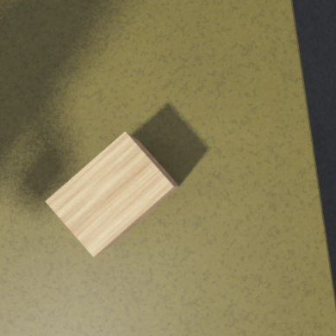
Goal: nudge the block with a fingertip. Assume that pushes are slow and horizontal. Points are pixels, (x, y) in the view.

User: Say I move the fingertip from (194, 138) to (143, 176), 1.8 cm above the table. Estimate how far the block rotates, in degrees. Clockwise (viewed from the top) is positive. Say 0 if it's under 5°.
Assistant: 0
